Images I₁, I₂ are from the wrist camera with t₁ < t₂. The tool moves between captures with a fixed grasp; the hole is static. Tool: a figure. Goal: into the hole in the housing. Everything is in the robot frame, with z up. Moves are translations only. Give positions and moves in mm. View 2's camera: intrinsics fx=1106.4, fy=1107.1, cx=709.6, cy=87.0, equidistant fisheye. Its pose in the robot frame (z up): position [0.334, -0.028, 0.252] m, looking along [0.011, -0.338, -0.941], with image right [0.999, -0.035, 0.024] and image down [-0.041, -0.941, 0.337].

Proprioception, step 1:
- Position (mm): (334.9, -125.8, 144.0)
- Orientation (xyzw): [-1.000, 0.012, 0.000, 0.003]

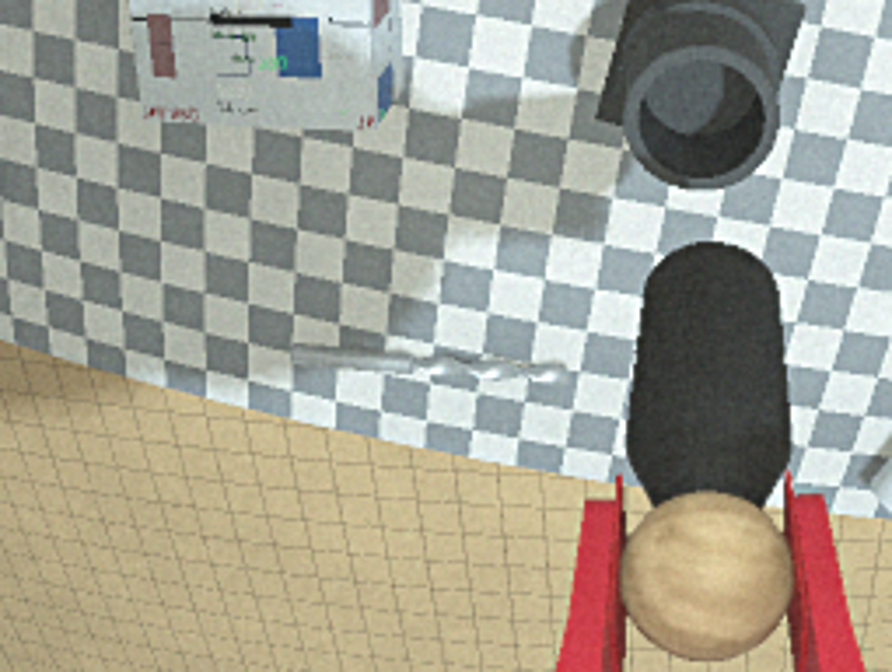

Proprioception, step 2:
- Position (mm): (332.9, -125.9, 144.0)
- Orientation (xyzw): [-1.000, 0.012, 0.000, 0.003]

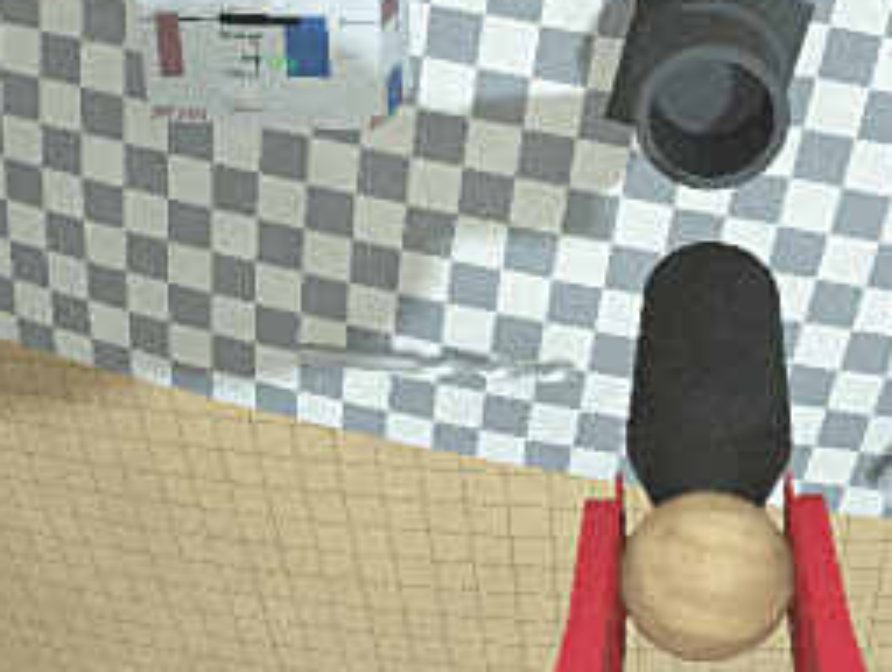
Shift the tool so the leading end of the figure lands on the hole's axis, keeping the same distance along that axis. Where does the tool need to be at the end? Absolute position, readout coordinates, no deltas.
(334.6, -107.8, 144.0)
